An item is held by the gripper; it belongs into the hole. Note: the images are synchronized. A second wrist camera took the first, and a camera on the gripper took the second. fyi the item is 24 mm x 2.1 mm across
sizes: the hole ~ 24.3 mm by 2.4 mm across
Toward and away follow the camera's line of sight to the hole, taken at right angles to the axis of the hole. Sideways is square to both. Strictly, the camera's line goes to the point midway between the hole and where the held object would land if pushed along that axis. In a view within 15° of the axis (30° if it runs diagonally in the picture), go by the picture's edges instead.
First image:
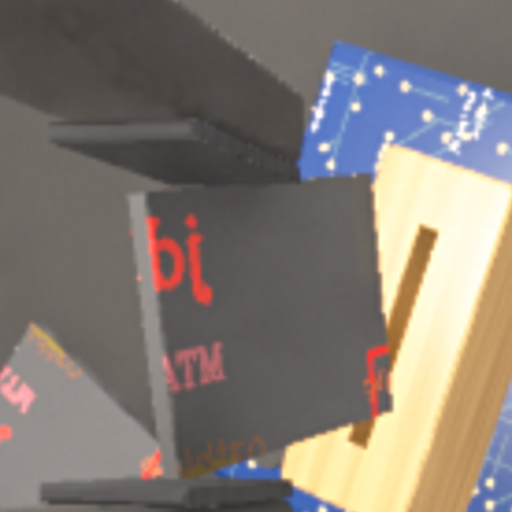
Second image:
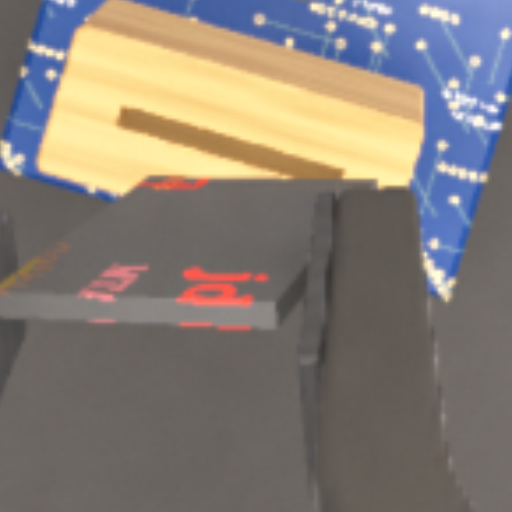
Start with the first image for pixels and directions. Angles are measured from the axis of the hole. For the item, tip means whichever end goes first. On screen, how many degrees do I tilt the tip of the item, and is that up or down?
12.4°, down

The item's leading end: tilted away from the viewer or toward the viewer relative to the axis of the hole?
Toward

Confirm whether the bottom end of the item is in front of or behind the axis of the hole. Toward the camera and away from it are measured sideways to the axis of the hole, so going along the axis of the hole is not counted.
In front

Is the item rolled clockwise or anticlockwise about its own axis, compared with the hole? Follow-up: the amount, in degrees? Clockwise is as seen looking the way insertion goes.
19.5° anticlockwise

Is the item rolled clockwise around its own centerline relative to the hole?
No

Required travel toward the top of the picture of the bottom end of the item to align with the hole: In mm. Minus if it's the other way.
-4

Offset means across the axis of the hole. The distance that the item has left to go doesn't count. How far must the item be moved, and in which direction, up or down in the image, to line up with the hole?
4 mm down
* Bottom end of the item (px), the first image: [375, 293]
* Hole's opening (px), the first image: [392, 338]
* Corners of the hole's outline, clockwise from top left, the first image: [419, 224], [438, 231], [365, 449], [347, 441]
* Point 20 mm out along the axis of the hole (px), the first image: [281, 324]
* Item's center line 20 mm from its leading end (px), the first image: [247, 320]
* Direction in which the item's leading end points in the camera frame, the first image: [0.48, -0.19, 0.86]
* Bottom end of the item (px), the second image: [262, 187]
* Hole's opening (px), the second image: [229, 148]
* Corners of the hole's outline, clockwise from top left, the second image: [121, 105], [344, 170], [337, 192], [115, 127]
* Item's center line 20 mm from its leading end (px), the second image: [187, 257]
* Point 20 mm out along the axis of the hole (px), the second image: [199, 222]
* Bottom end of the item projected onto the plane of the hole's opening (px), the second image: [269, 164]
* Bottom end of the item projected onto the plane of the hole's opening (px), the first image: [408, 299]
